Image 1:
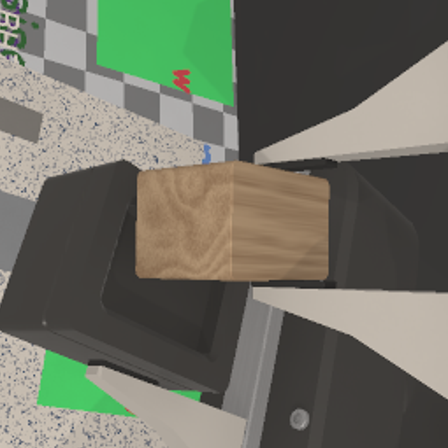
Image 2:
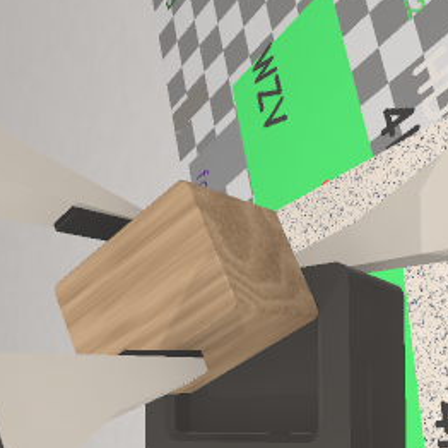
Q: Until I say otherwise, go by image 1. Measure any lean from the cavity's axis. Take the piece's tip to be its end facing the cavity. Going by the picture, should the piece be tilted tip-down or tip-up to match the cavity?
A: tip-down
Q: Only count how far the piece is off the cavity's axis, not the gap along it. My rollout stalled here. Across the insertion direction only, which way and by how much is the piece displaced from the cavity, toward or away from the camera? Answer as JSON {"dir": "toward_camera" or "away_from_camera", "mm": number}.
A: {"dir": "away_from_camera", "mm": 5}
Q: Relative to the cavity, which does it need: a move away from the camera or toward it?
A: toward
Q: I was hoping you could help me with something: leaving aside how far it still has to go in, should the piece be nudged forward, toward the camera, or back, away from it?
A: forward
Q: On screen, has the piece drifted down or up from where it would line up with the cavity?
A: Up
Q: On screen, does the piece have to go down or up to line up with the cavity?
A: Down
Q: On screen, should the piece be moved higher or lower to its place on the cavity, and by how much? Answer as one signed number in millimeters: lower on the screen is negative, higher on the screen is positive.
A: -11 mm
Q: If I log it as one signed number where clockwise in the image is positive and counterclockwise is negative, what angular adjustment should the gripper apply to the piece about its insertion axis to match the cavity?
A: 23°
